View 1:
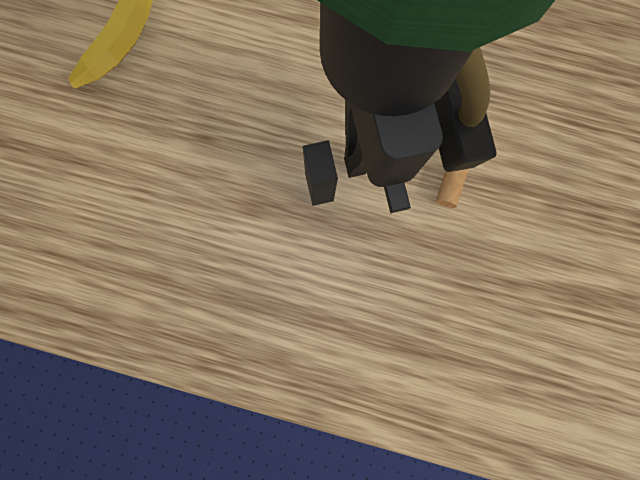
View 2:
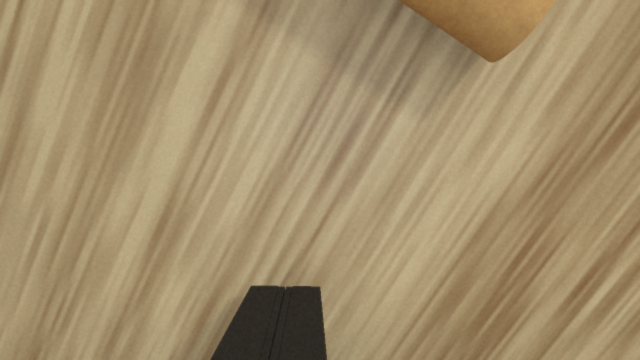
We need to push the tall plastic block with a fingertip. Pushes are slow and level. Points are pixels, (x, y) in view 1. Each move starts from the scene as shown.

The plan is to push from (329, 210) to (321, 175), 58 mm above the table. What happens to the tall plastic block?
It starts to tip over.

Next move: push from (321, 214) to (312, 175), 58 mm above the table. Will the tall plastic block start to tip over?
Yes
